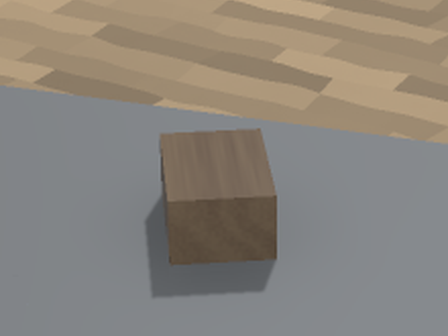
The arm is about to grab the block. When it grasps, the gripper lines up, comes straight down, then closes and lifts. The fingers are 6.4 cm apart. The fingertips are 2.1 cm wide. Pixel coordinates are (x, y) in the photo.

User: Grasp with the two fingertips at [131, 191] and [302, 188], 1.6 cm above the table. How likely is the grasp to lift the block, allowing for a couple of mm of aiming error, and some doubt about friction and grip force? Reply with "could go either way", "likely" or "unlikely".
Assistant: likely
